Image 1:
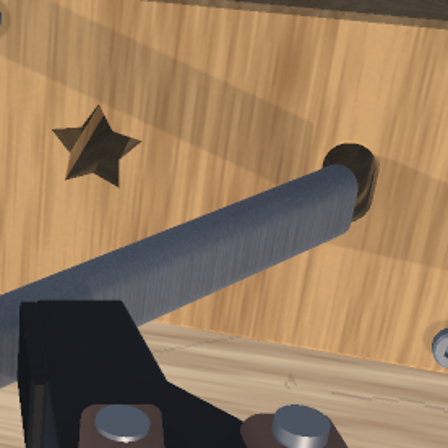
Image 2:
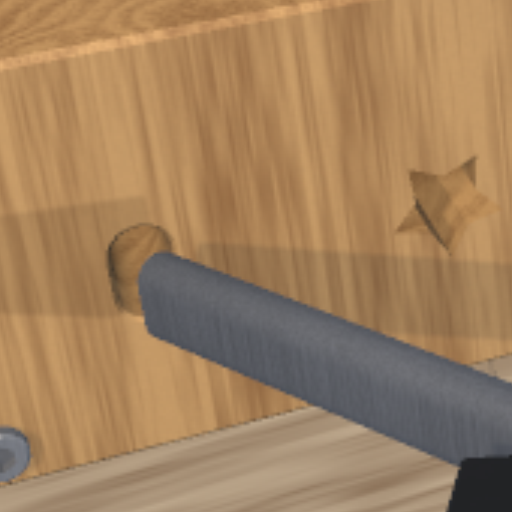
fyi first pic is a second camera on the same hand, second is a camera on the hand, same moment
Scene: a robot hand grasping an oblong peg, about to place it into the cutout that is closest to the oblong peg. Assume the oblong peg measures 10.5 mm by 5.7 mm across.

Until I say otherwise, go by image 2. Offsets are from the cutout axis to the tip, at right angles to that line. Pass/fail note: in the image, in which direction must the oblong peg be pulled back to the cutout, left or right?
Left
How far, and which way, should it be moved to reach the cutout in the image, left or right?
1.1 mm left
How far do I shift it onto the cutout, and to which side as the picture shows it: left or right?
1.1 mm to the left
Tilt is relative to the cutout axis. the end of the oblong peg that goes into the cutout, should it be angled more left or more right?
right
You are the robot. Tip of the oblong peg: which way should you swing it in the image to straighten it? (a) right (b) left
a
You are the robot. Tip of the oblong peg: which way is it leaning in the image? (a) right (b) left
b
